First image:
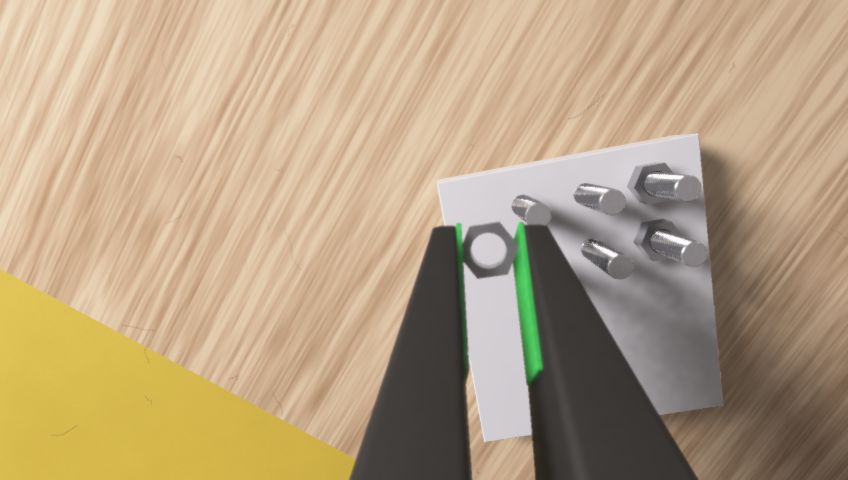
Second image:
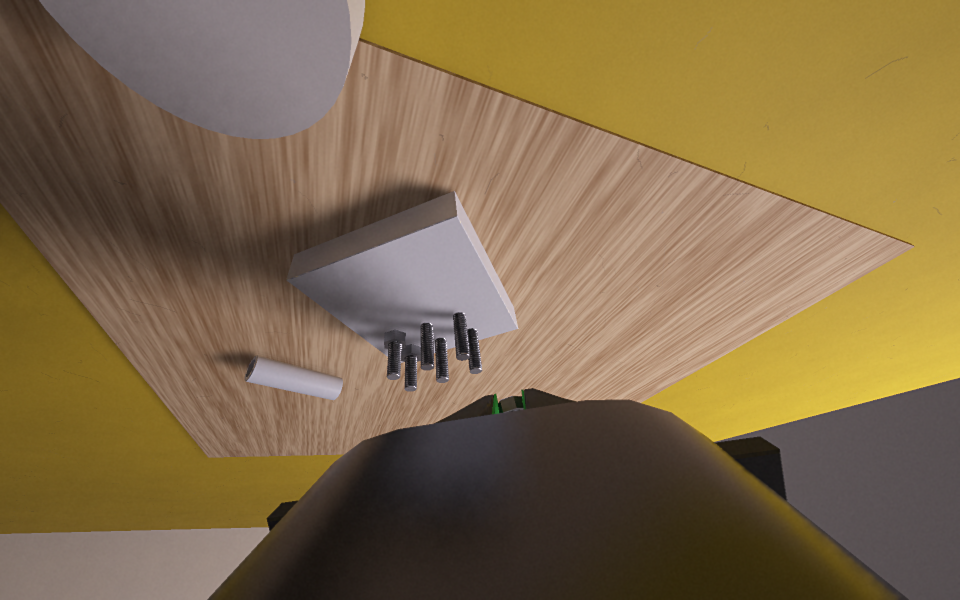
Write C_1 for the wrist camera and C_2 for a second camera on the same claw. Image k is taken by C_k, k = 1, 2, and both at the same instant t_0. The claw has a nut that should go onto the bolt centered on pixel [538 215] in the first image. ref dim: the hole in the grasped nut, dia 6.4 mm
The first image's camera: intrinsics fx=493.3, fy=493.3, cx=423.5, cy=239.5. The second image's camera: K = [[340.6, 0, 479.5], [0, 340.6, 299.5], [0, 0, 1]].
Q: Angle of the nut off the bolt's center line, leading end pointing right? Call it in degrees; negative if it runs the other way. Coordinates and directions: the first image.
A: +6
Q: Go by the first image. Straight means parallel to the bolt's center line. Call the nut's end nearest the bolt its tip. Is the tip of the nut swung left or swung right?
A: It's swung right.
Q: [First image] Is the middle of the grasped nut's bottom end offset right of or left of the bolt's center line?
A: Left
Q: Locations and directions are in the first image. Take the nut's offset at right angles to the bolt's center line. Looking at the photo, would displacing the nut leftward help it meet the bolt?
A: No
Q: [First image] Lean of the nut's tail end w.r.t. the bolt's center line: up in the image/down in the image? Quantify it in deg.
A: Up, 6°
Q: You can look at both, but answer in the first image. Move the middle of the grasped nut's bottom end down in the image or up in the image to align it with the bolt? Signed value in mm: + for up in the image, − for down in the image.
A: +4
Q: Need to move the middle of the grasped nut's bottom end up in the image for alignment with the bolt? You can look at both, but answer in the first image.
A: Yes
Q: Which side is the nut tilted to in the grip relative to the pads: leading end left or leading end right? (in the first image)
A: Right
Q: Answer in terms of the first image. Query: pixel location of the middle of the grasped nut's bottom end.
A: (488, 248)
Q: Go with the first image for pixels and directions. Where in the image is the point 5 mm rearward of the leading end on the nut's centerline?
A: (488, 250)
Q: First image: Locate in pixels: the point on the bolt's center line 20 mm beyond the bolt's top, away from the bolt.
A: (560, 230)
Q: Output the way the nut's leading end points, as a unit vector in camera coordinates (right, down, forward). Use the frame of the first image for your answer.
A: [0.14, -0.07, 0.99]
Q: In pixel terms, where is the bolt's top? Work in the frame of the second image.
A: (475, 371)
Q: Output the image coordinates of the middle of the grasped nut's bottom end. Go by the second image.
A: (509, 400)
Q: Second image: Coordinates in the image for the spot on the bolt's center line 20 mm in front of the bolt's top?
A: (481, 415)
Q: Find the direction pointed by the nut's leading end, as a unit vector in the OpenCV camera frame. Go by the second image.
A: [-0.23, -0.82, 0.53]
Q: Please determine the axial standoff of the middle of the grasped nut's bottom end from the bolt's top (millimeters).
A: 17 mm
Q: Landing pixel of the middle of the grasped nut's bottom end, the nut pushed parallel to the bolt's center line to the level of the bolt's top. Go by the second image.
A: (502, 362)
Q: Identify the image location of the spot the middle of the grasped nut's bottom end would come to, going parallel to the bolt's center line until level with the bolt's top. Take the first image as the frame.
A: (481, 233)
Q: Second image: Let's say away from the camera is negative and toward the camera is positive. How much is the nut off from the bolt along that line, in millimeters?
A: +5 mm
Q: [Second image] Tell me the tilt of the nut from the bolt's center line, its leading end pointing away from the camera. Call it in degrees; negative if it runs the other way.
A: -5
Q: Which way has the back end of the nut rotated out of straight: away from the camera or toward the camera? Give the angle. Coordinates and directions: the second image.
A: Away from the camera, 5°
